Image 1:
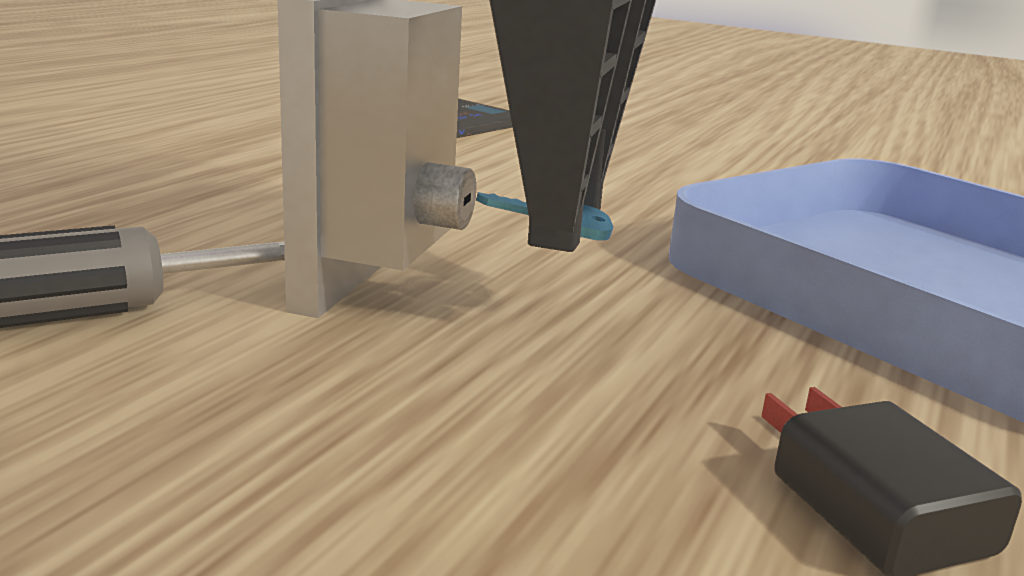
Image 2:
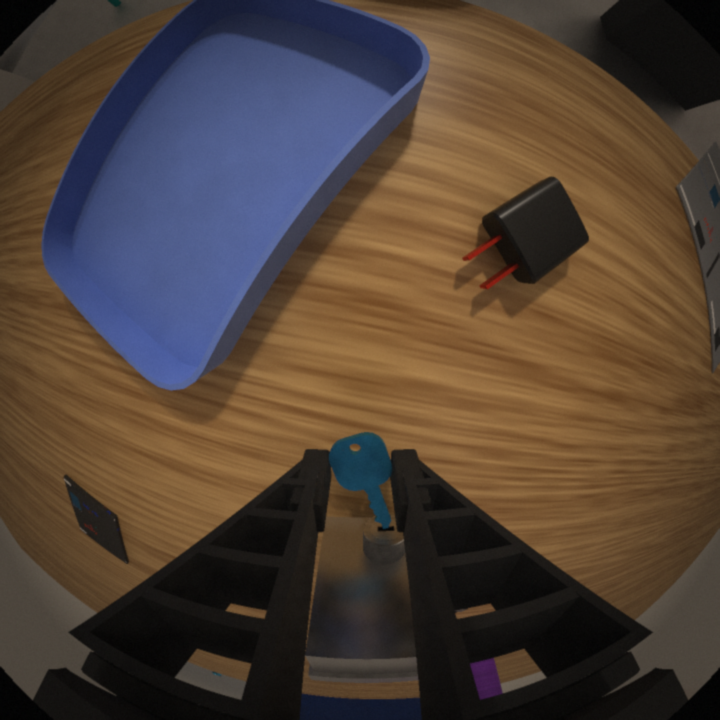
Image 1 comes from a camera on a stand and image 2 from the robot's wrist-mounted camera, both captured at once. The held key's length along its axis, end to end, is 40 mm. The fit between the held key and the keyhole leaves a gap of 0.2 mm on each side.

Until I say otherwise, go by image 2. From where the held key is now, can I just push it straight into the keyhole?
Not yet. Tilt the held key's tail end 20° right and 9° closer to the camera, pivoting on its leading end. Shift the held key 1.2 mm farther from the camera. Then push it straight in.
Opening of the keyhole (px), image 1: (467, 199)
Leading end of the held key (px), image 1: (476, 196)
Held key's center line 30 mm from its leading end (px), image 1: (578, 219)
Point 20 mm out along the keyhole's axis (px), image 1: (535, 209)
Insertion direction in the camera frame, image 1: [-0.96, -0.16, 0.23]
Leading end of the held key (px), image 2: (385, 526)
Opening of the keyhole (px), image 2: (385, 528)
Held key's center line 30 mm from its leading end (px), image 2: (360, 461)
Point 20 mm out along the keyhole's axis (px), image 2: (388, 492)
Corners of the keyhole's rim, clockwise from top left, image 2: (377, 526), (394, 526), (394, 531), (377, 531)
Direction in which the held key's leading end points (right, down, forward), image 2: [0.32, 0.94, 0.09]
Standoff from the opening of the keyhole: 2.8 mm
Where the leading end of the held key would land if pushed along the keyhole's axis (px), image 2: (385, 531)
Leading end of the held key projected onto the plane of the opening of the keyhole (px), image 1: (467, 195)
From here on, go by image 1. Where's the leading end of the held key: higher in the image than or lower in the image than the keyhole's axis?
Higher
